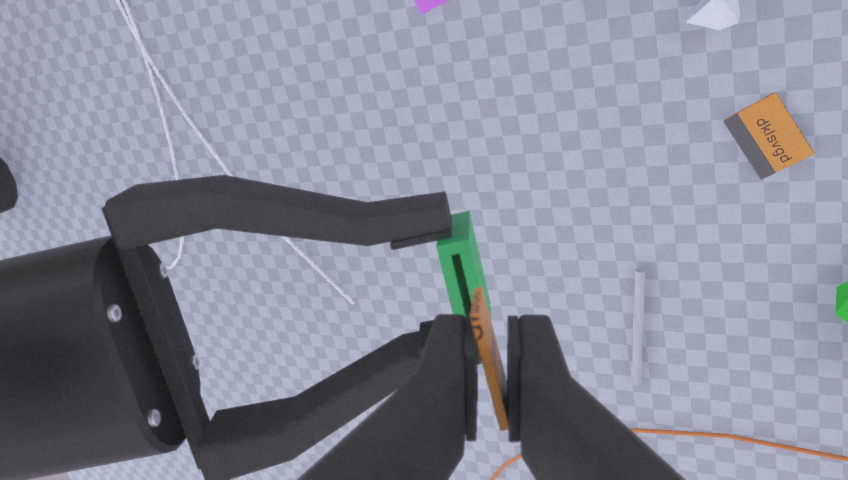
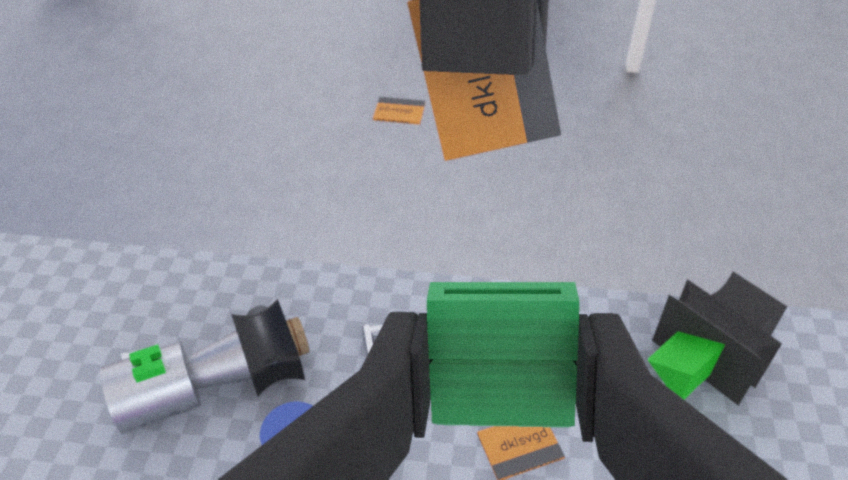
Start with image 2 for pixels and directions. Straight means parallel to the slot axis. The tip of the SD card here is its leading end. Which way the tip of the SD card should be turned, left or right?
It should be turned to the left.
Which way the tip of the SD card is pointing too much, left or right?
It points too much to the right.
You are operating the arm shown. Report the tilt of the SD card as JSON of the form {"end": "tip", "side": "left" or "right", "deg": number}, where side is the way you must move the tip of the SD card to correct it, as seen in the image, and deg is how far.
{"end": "tip", "side": "left", "deg": 11}
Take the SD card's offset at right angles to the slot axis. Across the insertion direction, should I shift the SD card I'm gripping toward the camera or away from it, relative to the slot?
I should shift it toward the camera.
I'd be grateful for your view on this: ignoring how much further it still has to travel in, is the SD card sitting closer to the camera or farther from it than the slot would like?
farther
